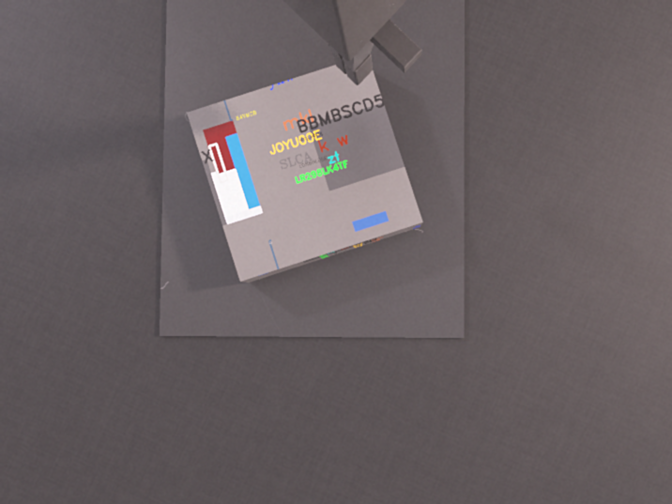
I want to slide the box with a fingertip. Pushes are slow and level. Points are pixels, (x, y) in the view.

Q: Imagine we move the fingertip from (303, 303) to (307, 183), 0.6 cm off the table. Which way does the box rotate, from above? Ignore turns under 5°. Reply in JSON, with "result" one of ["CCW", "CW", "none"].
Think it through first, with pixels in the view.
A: In the view, it goes mostly up.
The center of mass is at (306, 171).
The push's line passes through the center of mass.
Pushing up, through the center of mass, slides it with almost no turn.
Answer: {"result": "none"}
